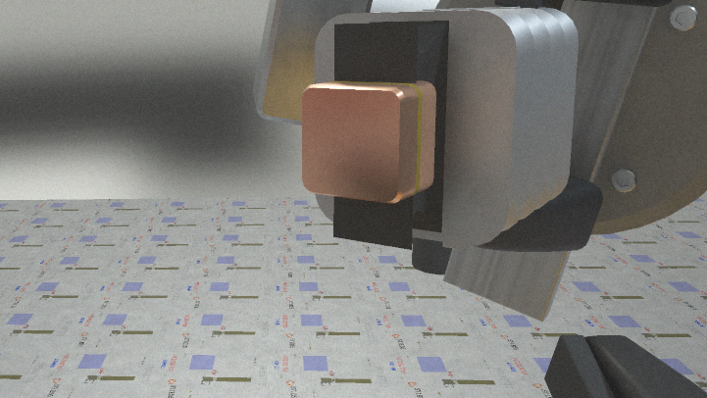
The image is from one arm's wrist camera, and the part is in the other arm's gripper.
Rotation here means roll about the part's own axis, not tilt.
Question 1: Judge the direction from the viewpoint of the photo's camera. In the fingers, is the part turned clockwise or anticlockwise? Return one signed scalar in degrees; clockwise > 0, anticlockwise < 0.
-14

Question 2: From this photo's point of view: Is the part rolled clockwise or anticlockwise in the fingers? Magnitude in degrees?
14 deg anticlockwise

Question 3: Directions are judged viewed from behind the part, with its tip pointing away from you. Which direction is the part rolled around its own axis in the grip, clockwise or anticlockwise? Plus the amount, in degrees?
14 deg clockwise
